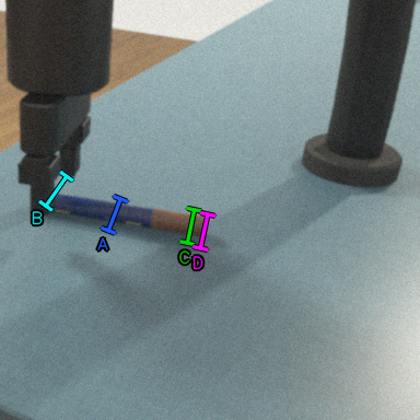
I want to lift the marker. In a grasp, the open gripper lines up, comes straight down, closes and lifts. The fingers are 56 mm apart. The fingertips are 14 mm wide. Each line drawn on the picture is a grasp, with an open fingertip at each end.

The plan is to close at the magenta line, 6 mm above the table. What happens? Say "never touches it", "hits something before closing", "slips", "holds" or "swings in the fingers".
holds
